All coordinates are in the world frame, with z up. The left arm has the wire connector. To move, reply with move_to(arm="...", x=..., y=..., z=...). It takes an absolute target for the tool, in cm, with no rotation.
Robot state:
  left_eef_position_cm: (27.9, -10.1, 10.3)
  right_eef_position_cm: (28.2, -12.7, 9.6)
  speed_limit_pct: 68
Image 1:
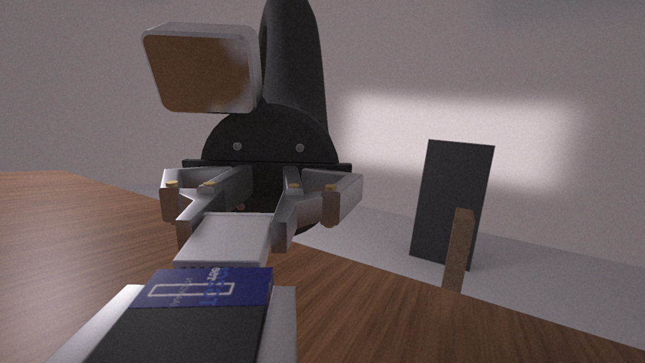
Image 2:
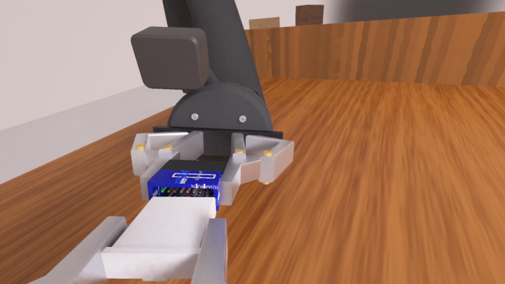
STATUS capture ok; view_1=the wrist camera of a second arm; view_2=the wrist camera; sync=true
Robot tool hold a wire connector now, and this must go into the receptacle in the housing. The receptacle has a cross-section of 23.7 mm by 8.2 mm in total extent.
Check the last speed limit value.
68%
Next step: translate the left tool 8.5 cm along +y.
move_to(arm="left", x=27.9, y=-1.6, z=10.3)
